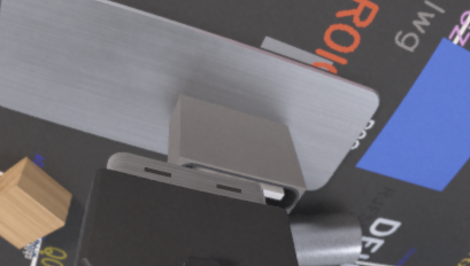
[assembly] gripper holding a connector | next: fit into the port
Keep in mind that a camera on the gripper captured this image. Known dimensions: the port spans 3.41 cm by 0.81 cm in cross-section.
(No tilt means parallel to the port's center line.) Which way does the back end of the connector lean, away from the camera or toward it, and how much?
Away from the camera, 2 degrees.

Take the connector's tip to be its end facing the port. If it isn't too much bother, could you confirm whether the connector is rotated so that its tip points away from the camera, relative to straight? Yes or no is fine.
No

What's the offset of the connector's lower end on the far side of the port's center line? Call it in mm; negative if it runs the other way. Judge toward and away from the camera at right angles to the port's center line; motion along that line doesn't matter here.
-21

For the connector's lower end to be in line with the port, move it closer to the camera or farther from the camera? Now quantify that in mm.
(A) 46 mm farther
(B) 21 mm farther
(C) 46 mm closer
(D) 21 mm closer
B

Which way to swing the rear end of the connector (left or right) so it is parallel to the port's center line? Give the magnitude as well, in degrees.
0°

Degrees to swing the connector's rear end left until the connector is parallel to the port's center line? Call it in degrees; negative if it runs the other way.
0

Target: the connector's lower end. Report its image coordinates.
(187, 180)

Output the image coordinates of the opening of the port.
(238, 188)

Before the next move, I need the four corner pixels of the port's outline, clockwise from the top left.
(183, 162), (300, 191), (286, 211), (172, 184)

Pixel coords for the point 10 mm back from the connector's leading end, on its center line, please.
(188, 217)

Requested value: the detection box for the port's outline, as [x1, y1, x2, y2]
[172, 162, 300, 211]

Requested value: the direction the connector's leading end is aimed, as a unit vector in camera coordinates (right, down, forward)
[0.01, -0.54, 0.84]

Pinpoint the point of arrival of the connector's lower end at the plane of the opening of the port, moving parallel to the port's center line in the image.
(187, 131)

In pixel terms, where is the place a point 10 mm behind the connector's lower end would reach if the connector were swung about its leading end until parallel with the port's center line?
(187, 216)
